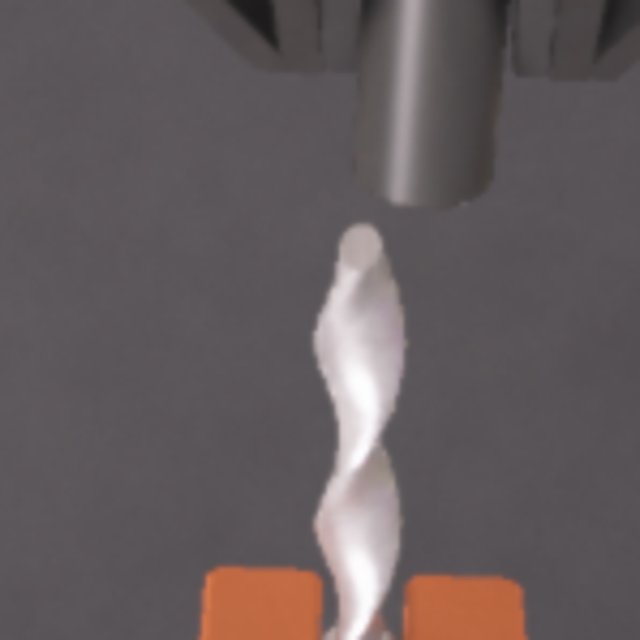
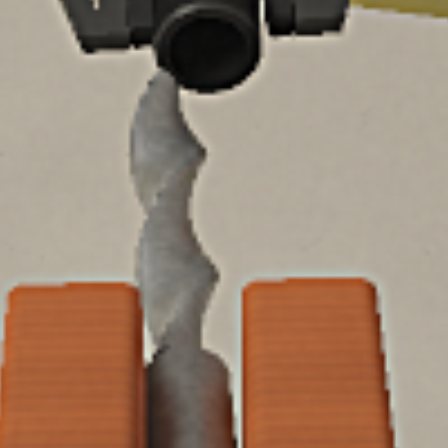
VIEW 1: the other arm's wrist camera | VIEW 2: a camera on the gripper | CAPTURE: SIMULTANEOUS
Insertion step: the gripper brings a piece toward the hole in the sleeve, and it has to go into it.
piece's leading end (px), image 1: (360, 247)
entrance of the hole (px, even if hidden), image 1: (422, 177)
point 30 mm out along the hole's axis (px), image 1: (394, 542)
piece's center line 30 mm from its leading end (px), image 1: (357, 599)
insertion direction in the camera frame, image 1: [0.06, -0.80, -0.60]
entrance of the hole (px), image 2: (208, 51)
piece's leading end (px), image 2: (163, 101)
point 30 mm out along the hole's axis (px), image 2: (214, 277)
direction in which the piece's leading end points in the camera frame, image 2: [-0.04, -0.61, 0.79]
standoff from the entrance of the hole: 6.0 mm
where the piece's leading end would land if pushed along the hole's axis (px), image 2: (163, 61)
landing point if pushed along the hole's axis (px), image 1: (365, 167)
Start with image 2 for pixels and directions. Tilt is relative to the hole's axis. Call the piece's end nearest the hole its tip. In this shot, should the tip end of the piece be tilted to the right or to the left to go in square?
It should be tilted to the right.
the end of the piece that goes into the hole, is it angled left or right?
left
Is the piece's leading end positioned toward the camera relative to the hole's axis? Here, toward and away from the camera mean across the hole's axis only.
no
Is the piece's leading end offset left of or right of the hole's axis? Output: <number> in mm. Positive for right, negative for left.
-3.7
